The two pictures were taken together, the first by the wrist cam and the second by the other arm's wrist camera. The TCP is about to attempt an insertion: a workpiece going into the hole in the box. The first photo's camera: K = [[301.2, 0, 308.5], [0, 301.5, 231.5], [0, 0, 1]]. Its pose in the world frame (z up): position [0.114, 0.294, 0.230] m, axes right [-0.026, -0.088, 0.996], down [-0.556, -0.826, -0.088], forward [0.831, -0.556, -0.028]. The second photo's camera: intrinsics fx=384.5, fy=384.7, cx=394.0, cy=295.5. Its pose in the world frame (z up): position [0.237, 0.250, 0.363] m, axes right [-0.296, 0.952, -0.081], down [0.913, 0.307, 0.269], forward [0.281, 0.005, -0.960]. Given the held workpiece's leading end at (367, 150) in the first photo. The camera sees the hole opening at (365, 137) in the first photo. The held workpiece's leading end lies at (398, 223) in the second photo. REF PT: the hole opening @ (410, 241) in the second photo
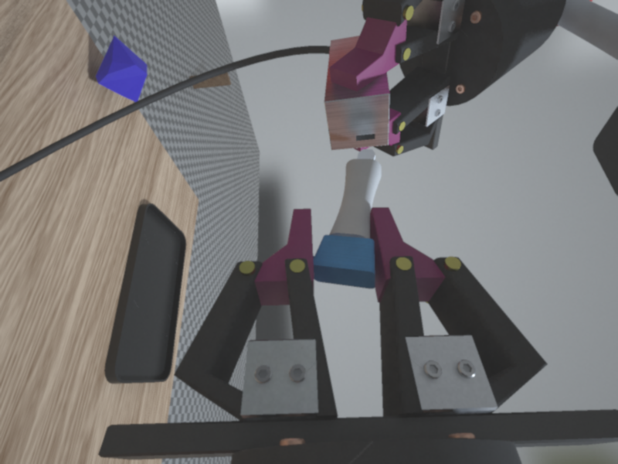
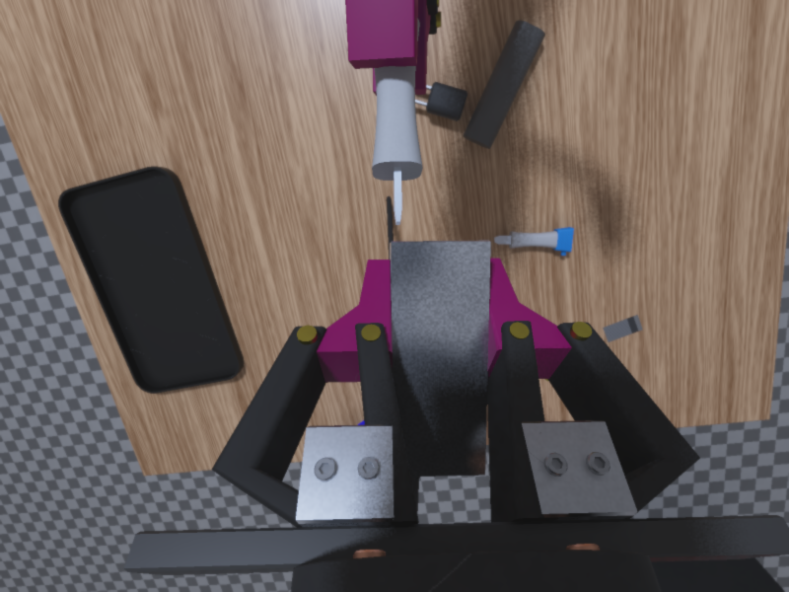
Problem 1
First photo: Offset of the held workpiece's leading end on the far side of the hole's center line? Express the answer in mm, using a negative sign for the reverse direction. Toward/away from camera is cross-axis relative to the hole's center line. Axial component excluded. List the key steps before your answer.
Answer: The first photo: tip at (367, 150), hole at (365, 137)
The second photo: tip at (398, 223), hole at (410, 241)
Let g be the gap along the axis, d the offset away from the first photo's camera, and s the offset to the right in the first photo
s ≈ 0.8 mm
In the first photo it looks 5.6 mm out along the axis: 0.58 g + 0.81 d = 5.6
In the second photo it looks 4.9 mm out along the axis: 1.0 g + 0.01 s = 4.9
Solving: g = 4.9 mm, d = 3.4 mm
=> 3.4
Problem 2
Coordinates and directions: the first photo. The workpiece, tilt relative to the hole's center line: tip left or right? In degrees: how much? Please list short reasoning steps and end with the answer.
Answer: Tip at (367, 150)
50 mm back along its center line: (350, 238)
If it were straight, that would be at (371, 238)
The difference has a component of 21.4 px left
At about 2.8 px/mm, that's 21.4 / 2.8 = 7.6 mm
Its back end leans asin(7.6 / 50) = 9° that way, so its tip points right
=> Right, 9°
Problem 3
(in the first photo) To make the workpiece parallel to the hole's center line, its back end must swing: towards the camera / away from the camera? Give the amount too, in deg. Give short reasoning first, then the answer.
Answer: If it were straight, the workpiece would be seen about 38° from end-on
It's seen about 39° from end-on
Its back end leans 39 - 38 = 1° away from the camera, so its tip points towards the camera
=> Towards, 1°
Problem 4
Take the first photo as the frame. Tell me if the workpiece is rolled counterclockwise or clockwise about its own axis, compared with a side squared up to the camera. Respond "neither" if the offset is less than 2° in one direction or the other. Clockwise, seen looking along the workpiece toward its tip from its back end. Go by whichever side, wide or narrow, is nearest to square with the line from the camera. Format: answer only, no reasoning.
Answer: Counterclockwise
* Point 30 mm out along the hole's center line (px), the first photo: (367, 182)
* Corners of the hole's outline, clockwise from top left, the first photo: (355, 135), (374, 133), (375, 139), (356, 141)
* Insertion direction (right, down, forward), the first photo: [0.09, -0.79, 0.60]
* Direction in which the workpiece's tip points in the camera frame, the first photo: [0.24, -0.80, 0.56]
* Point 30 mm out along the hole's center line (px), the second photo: (410, 127)
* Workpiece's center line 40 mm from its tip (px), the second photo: (395, 78)
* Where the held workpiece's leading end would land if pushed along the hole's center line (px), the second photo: (398, 241)
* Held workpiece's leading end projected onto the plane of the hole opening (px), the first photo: (367, 143)
